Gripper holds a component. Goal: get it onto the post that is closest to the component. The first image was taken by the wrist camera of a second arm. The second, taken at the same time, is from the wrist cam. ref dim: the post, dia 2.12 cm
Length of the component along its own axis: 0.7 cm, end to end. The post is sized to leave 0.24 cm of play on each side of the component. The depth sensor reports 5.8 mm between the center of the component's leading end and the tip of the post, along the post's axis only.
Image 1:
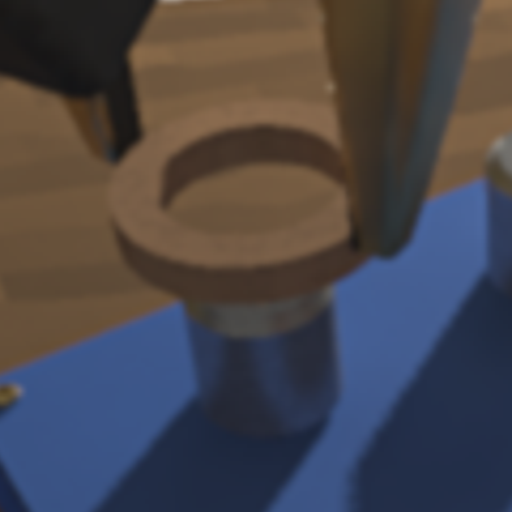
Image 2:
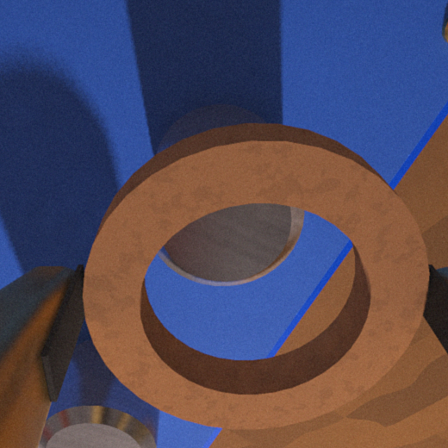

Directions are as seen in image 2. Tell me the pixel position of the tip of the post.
(224, 225)
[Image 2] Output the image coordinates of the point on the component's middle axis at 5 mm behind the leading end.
(253, 301)
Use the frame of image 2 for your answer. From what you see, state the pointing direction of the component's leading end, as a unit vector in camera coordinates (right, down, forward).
[-0.01, -0.52, 0.85]
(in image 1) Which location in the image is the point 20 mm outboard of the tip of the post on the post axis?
(240, 155)
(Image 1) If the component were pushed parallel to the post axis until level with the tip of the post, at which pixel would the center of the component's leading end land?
(259, 250)
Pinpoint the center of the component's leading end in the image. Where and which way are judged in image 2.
(249, 279)
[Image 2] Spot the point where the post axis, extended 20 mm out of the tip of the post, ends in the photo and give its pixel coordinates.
(233, 315)
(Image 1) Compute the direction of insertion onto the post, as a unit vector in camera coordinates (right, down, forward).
[0.15, 0.77, 0.62]
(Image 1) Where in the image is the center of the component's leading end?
(255, 217)
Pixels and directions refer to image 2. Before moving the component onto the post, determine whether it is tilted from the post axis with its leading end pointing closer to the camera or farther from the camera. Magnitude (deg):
0°
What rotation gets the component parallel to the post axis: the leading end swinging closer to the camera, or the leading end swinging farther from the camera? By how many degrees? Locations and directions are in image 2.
0°
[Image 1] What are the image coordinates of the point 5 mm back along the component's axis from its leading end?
(251, 188)
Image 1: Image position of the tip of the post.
(256, 275)
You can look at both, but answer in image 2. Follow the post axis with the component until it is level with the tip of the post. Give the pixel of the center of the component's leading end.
(245, 257)
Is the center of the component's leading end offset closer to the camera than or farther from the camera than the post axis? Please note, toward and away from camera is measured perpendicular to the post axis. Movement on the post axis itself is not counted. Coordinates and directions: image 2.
farther
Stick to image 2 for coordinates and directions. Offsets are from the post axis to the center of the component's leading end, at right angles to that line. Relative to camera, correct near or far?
Near
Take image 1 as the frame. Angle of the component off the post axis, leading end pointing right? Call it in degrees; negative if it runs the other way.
0
